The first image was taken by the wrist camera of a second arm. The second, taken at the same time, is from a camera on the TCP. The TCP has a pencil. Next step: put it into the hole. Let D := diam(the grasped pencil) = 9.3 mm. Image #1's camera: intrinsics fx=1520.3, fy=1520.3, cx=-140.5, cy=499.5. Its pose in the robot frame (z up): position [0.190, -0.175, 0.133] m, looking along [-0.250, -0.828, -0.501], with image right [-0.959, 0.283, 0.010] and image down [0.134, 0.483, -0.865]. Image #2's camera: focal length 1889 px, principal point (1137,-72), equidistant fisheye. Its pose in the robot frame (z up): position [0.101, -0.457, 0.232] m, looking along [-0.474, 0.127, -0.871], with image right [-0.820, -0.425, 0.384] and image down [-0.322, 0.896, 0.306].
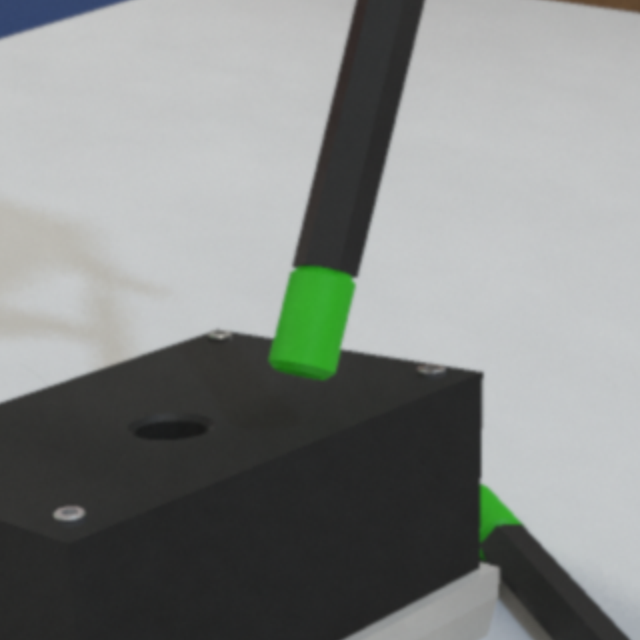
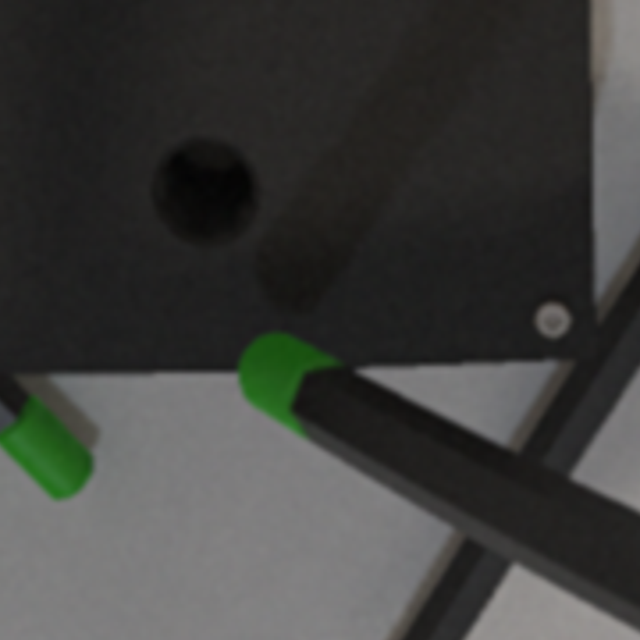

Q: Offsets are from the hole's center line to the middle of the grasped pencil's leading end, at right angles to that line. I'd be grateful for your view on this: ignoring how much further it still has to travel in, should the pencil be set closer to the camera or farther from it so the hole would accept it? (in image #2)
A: closer
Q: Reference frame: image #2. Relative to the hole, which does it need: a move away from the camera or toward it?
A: toward
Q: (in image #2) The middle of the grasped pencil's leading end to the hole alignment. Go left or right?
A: left
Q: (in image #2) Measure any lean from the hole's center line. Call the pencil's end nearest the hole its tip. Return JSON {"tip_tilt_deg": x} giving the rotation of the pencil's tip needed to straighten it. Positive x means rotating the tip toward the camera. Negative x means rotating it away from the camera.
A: {"tip_tilt_deg": 9}
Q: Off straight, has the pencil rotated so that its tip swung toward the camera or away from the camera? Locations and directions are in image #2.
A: Away from the camera
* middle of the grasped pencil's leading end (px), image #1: (299,373)
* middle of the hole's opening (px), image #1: (170,426)
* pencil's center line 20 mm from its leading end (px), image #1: (333,236)
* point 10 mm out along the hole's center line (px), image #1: (167,362)
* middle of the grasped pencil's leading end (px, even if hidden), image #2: (271,371)
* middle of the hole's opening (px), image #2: (205,192)
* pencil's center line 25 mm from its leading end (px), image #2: (368,426)
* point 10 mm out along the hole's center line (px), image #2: (199,212)
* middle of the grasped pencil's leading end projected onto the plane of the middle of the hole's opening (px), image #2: (273,346)
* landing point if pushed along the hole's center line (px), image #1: (301,435)
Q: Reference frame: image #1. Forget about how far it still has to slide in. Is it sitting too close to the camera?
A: Yes
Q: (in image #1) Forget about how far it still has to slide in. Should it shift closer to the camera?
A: No
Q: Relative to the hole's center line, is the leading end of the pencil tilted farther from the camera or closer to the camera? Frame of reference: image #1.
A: closer
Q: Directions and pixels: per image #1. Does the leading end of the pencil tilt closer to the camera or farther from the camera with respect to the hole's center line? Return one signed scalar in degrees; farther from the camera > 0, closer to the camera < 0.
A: -21
